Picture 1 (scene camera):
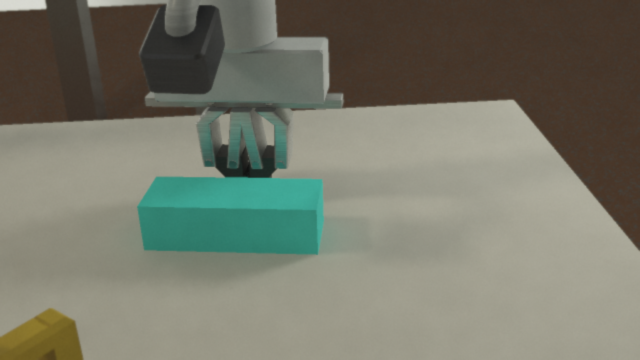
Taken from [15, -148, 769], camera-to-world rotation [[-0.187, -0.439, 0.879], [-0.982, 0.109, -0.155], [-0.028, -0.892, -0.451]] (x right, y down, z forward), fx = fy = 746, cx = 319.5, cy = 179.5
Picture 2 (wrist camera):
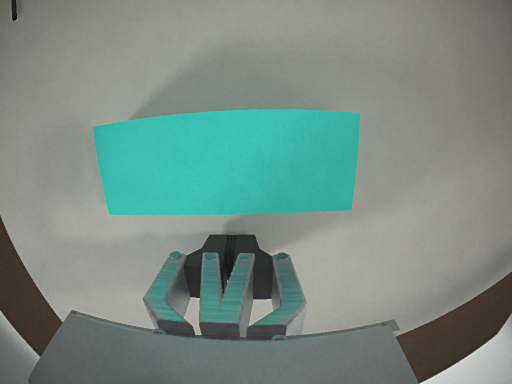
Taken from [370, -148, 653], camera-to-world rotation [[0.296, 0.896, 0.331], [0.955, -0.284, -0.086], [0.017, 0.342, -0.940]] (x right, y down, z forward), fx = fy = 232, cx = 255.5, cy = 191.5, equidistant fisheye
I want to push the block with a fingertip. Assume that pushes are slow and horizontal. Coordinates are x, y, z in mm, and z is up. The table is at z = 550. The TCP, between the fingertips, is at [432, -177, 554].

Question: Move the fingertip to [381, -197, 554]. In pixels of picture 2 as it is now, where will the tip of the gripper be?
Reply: [157, 169]

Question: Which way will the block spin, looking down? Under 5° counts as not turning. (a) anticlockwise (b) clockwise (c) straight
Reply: b

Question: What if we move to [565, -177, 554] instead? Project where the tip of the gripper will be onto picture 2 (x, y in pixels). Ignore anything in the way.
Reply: [287, 364]

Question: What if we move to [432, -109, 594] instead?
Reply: [401, 256]

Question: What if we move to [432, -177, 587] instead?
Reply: [227, 295]

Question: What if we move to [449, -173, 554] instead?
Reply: [250, 273]

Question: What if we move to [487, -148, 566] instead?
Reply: [310, 318]
